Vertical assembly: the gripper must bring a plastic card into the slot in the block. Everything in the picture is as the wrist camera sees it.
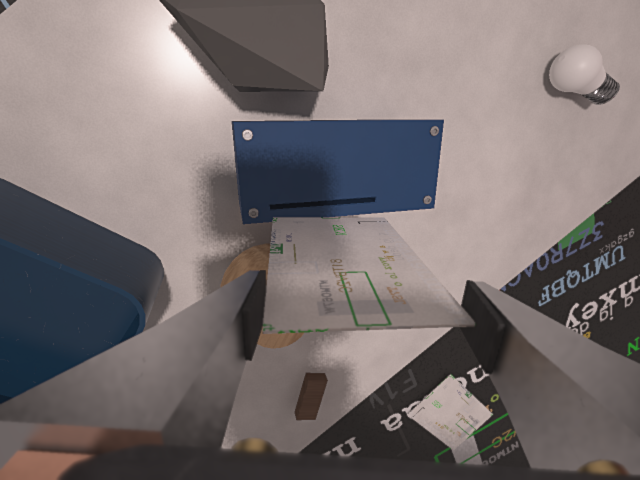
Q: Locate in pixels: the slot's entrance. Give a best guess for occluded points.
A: (324, 203)
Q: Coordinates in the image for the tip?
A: (329, 218)
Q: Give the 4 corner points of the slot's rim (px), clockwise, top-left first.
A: (269, 204), (375, 197), (375, 202), (270, 209)
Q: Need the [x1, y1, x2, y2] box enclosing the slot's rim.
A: [269, 197, 375, 209]
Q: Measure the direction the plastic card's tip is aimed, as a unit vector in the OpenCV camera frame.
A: [-0.10, -0.38, 0.92]
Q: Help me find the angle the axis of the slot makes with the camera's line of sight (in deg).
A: 20.8
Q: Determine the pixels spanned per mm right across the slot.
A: 1.9
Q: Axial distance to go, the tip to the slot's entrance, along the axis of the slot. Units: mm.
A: 10.8 mm
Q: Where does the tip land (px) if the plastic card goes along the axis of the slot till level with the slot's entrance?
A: (323, 212)
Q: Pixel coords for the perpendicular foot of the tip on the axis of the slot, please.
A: (331, 208)
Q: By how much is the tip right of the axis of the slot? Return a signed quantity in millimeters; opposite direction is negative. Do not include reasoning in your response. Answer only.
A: -0.7
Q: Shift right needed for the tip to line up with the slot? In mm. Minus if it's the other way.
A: 0.7
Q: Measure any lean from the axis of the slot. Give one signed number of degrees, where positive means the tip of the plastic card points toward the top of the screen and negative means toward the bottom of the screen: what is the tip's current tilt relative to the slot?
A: 2.5
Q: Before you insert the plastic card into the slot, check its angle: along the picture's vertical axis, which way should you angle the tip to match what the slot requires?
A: Down
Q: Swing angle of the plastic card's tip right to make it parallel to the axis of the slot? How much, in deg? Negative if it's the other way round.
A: -9.3
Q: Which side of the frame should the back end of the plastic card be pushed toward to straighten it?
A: Right
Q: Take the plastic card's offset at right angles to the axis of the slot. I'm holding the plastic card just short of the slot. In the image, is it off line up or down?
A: down
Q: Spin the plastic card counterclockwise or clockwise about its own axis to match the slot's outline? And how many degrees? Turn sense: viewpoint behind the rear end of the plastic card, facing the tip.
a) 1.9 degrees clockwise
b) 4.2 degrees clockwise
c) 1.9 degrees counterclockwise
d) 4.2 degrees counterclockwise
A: c
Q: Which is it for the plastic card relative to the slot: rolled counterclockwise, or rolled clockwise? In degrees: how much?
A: 1.9 degrees clockwise
